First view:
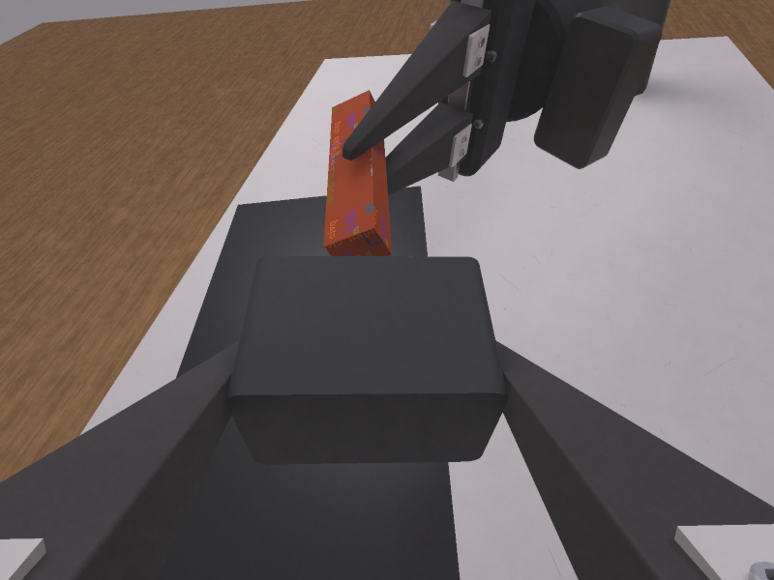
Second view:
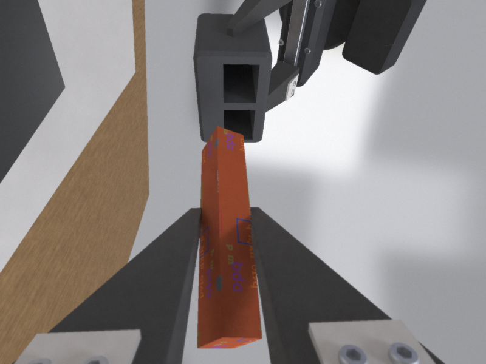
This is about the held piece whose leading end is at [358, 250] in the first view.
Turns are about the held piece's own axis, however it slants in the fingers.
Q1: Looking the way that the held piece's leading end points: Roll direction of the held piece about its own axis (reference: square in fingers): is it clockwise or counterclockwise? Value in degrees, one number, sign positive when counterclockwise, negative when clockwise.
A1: -26
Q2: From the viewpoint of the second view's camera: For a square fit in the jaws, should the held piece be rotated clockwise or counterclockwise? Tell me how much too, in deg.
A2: counterclockwise, 26 degrees
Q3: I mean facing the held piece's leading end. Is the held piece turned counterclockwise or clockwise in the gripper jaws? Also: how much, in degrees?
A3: counterclockwise, 26 degrees
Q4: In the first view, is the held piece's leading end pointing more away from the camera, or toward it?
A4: toward
